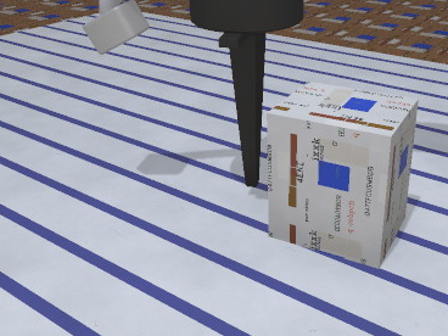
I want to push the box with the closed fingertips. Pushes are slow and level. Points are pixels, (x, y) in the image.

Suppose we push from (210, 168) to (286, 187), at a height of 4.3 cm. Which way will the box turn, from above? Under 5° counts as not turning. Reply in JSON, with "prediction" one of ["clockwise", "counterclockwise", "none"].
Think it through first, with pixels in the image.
In the image, it goes mostly right.
The center of mass is at (341, 169). Projected to the push's height, it's at (341, 174).
The push's line passes below the center of mass.
Pushing right, below the center of mass, turns it counterclockwise.
Answer: {"prediction": "counterclockwise"}
